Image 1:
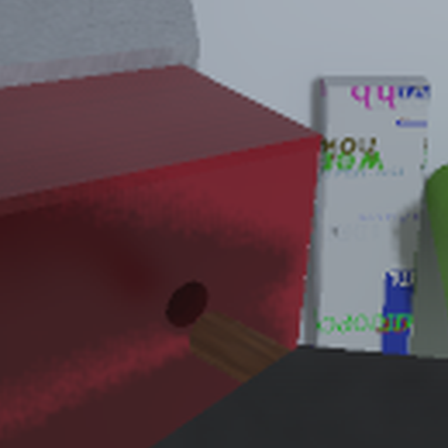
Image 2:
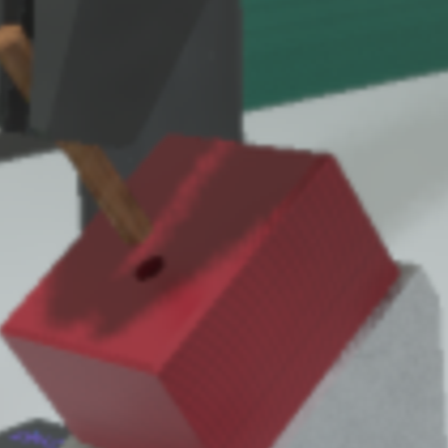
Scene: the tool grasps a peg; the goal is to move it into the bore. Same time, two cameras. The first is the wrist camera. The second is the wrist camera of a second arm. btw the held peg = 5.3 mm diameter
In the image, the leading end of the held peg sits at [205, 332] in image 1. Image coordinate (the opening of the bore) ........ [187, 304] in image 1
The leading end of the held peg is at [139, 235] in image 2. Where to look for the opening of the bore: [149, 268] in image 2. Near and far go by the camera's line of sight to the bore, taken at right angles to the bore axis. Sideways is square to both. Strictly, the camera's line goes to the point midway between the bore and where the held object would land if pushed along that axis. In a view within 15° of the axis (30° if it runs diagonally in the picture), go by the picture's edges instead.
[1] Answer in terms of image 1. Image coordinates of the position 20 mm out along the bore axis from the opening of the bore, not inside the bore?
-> [302, 388]
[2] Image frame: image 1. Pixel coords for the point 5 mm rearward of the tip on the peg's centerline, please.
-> [235, 349]
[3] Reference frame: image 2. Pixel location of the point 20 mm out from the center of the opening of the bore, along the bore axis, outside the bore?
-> [91, 179]
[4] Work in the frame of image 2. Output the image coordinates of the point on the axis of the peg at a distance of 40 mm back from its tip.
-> [20, 60]
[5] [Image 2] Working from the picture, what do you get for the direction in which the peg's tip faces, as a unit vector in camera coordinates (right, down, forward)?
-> [0.46, 0.69, 0.56]
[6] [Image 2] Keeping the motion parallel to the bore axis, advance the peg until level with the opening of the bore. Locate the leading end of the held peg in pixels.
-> [156, 260]
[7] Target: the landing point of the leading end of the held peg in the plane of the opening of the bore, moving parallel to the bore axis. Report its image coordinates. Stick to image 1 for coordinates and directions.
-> [173, 309]
